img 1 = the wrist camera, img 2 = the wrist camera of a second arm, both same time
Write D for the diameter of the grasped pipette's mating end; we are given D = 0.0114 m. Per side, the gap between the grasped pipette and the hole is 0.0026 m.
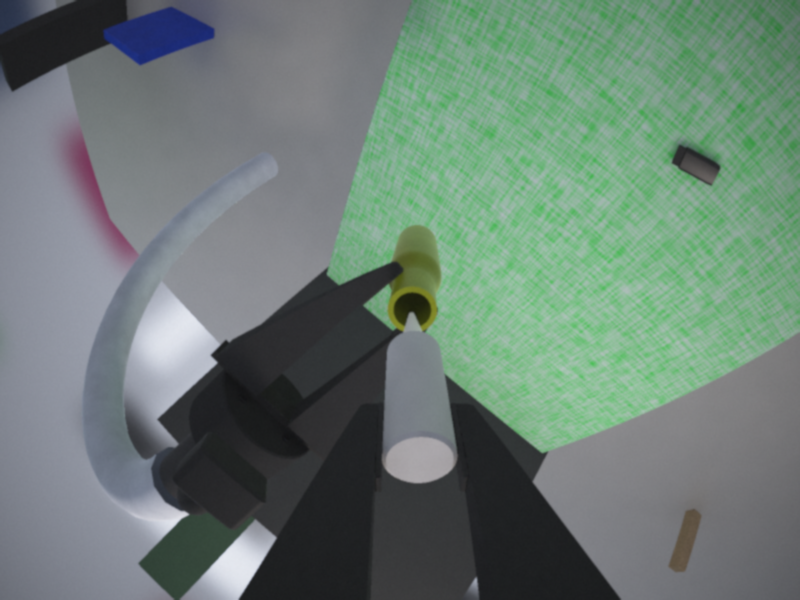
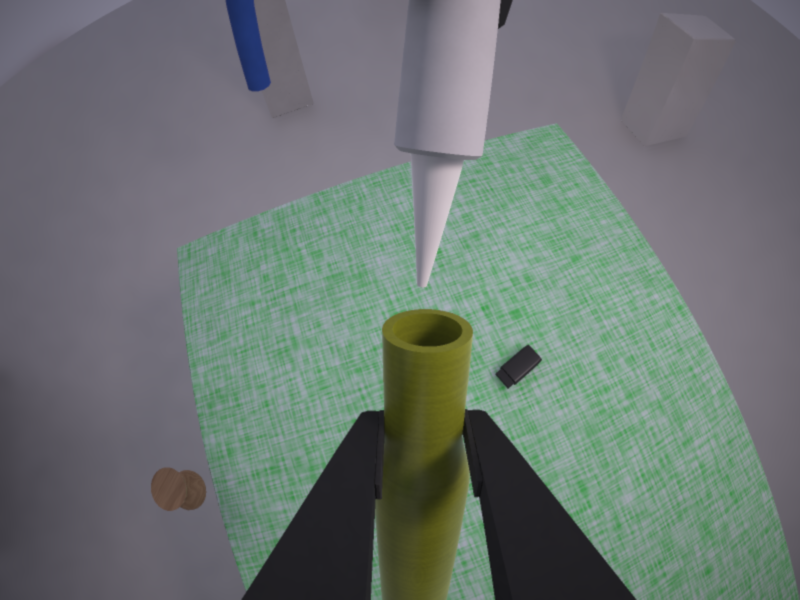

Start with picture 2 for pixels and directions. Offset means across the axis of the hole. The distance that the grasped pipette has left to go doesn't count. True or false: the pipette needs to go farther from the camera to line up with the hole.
False

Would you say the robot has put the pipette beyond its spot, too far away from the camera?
Yes

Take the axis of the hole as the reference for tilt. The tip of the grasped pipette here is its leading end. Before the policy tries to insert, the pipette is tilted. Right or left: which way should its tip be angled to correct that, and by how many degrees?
Right, 6 degrees

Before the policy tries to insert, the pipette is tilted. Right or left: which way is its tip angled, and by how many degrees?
Left, 6 degrees

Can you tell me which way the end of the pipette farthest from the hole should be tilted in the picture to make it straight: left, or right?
Left

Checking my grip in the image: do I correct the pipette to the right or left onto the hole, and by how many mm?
Right, 2 mm
